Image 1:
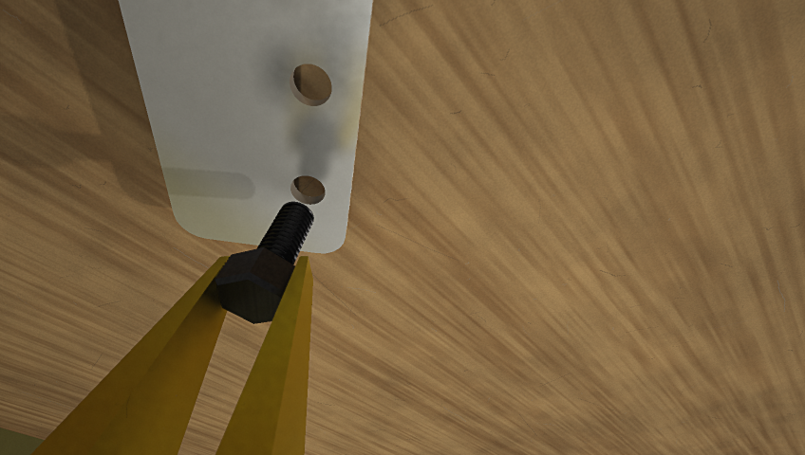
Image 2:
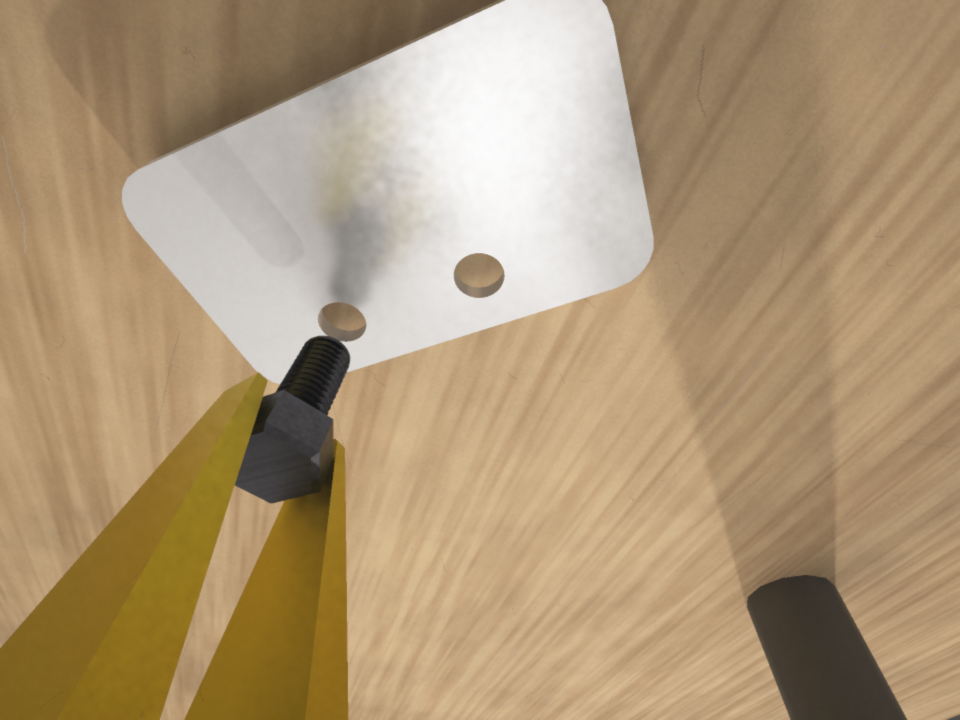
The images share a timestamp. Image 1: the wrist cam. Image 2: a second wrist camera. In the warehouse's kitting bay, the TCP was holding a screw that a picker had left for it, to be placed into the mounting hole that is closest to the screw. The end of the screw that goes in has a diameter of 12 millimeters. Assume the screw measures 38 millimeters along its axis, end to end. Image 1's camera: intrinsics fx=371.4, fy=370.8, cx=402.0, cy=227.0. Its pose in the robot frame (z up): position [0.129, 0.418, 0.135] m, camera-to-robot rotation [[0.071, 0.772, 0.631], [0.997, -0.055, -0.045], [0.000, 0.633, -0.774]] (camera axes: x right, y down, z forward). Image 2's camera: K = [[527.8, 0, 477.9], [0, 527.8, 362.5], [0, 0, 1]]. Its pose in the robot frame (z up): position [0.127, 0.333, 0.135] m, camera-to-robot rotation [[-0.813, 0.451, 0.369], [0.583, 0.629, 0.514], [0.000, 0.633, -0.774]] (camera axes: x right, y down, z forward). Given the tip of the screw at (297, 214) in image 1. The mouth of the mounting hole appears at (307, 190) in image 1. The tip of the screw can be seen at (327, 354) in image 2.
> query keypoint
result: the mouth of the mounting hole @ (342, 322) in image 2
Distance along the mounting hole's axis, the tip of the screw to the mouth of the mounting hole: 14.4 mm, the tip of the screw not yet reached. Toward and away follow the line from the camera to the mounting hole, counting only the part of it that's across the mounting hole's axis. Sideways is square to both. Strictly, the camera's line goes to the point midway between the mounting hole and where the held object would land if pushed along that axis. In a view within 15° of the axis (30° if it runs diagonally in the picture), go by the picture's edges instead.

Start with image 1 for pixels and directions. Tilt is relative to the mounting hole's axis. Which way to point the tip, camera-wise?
Away from the camera.
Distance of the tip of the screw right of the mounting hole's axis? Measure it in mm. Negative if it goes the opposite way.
-0.5
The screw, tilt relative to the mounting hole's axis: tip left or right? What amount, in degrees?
5° right
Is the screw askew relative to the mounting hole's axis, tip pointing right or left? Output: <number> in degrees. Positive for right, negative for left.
+5
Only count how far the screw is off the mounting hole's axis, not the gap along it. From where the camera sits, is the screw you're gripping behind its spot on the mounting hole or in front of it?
Behind
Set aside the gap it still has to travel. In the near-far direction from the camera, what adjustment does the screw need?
Move it nearer the camera.
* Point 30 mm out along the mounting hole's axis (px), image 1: (288, 244)
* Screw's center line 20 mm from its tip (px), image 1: (276, 254)
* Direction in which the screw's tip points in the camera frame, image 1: [0.10, -0.63, 0.77]
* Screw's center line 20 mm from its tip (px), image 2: (300, 406)
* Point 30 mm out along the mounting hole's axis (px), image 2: (315, 400)
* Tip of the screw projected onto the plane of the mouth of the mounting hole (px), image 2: (339, 321)
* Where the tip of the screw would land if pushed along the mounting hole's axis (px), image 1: (306, 191)
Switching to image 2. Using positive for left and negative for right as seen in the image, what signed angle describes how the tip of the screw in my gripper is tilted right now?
-5°
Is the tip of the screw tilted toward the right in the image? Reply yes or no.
yes
